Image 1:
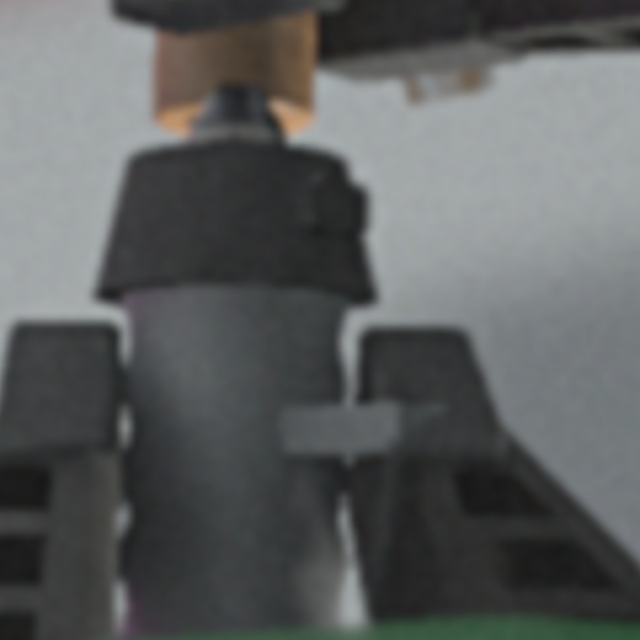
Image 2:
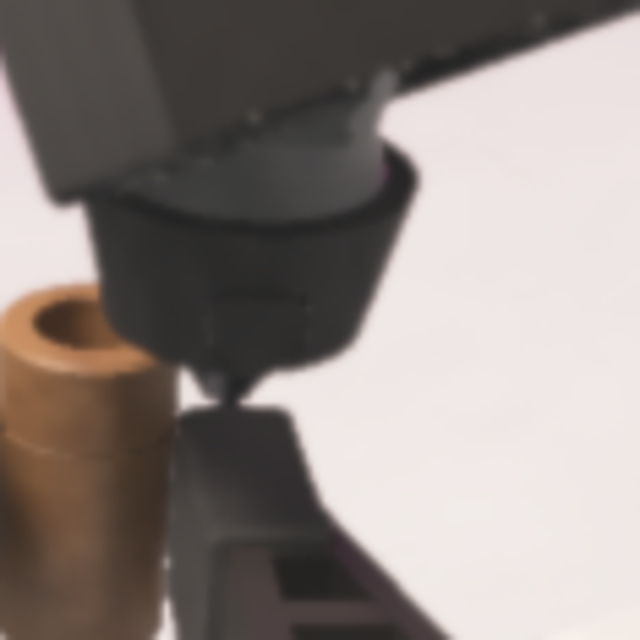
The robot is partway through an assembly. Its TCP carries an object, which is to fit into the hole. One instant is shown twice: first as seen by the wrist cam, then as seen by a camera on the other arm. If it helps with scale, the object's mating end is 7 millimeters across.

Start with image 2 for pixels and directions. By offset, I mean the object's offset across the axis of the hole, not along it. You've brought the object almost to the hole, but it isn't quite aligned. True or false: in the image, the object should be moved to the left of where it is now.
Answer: True
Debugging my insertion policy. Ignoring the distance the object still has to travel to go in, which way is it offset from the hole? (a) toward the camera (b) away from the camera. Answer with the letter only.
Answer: a
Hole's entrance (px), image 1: [233, 123]
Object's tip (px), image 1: [238, 87]
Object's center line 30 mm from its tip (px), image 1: [233, 522]
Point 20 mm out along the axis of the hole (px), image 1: [229, 385]
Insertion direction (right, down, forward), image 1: [0.01, -0.99, 0.14]
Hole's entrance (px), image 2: [90, 322]
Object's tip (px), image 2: [225, 391]
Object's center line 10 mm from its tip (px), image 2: [238, 242]
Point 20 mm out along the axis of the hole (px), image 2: [103, 26]
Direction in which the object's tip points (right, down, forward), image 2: [-0.02, 0.88, 0.48]
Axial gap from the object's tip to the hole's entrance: 0 mm
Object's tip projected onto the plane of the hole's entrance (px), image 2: [225, 394]
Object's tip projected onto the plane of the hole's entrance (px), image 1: [238, 85]
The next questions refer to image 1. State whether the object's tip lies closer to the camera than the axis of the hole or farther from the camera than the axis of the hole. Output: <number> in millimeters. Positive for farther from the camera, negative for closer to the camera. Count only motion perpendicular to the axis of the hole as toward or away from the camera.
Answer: -12
